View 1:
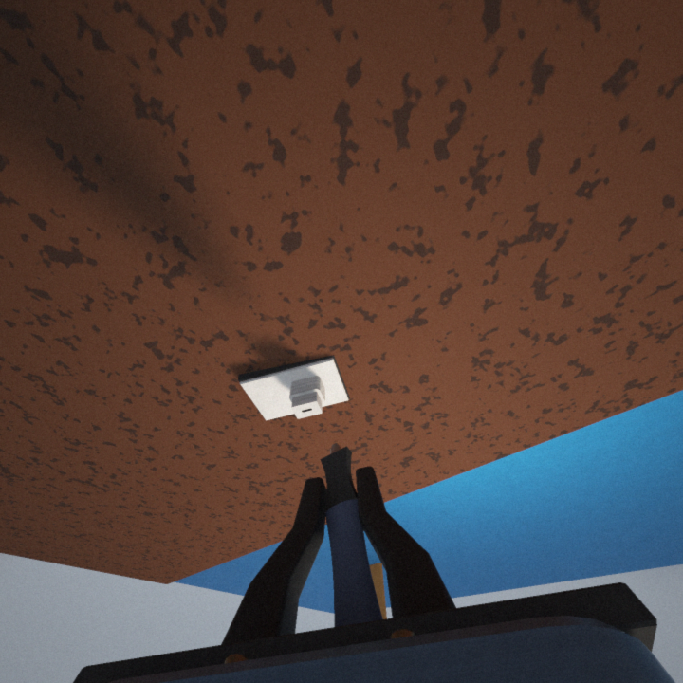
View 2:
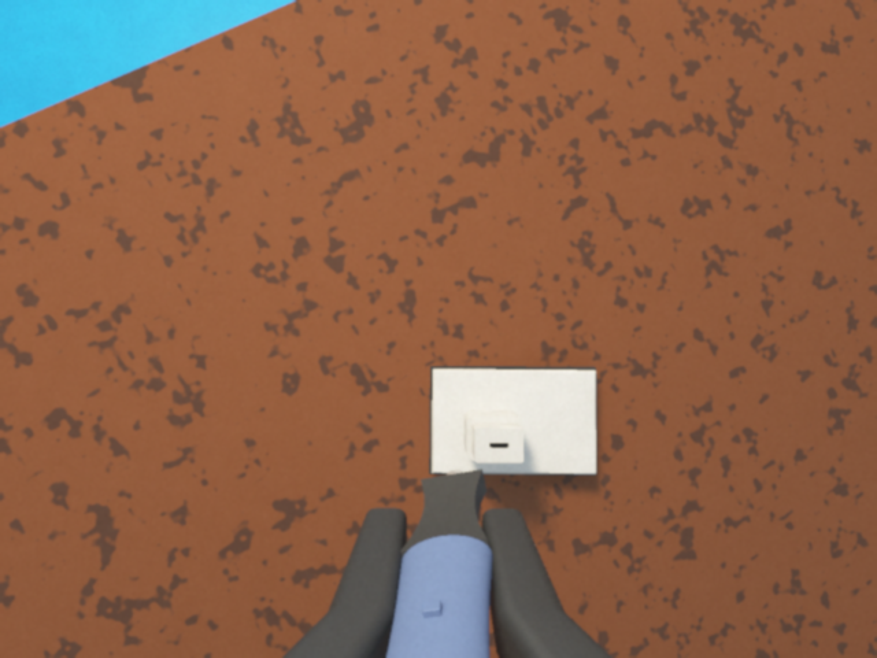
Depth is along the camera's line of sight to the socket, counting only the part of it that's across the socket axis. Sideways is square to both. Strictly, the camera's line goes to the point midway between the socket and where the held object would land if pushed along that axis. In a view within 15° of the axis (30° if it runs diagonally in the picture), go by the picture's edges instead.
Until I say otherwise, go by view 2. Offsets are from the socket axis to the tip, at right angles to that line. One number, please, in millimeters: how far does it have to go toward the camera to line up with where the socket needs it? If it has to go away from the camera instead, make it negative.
-6.3 mm

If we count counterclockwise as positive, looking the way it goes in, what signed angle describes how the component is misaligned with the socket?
13°

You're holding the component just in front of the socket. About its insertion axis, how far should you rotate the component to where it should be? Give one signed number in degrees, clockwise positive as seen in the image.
+13°

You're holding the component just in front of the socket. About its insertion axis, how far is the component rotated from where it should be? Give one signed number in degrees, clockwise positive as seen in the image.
-13°

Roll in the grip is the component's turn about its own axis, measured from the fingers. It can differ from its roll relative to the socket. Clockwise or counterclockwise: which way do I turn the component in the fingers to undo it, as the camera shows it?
clockwise

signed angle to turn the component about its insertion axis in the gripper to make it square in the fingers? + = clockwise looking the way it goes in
+13°

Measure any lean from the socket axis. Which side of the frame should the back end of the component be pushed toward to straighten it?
Right

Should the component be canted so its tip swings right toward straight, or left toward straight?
Left

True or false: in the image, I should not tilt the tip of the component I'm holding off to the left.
False

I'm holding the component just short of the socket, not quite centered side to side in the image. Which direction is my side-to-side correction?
Rightward.

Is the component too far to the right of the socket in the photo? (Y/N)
N

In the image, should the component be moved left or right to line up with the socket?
Right

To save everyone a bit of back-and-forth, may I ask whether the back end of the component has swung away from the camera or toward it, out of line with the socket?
Away
